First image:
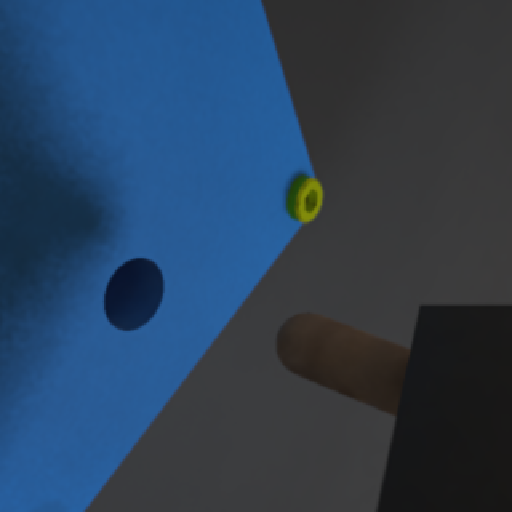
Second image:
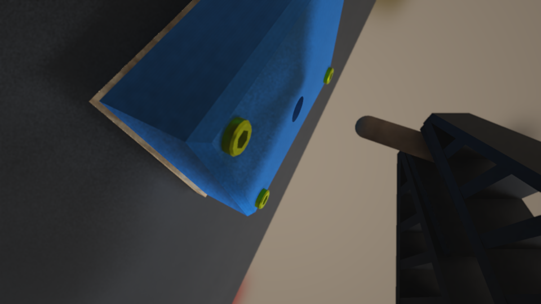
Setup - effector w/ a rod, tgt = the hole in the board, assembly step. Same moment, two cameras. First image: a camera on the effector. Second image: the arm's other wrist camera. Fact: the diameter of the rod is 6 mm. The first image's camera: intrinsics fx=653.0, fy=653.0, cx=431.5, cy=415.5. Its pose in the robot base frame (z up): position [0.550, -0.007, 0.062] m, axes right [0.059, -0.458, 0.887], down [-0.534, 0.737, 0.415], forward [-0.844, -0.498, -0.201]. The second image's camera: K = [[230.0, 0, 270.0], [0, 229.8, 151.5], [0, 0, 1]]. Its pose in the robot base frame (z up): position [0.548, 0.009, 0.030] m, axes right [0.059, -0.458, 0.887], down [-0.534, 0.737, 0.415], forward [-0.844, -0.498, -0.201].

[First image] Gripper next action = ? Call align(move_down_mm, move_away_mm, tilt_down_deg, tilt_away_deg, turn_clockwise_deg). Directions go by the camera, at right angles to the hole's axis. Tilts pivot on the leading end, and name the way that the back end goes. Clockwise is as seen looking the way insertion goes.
align(2.1, -1.4, 1, 1, 0)
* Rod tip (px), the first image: (282, 334)
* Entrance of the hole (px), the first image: (135, 294)
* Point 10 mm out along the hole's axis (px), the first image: (216, 330)
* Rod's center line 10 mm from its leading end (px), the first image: (374, 371)
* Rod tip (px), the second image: (355, 123)
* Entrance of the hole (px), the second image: (297, 109)
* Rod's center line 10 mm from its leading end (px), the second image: (395, 136)
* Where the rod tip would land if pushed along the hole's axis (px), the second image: (301, 103)
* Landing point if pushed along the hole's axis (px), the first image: (153, 279)
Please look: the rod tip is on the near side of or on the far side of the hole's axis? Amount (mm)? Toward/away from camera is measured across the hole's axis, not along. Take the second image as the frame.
1.8 mm to the far side
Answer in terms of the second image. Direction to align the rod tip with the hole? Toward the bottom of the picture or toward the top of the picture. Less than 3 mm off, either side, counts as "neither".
neither
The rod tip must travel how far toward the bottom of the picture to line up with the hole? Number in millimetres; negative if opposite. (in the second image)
+1.7
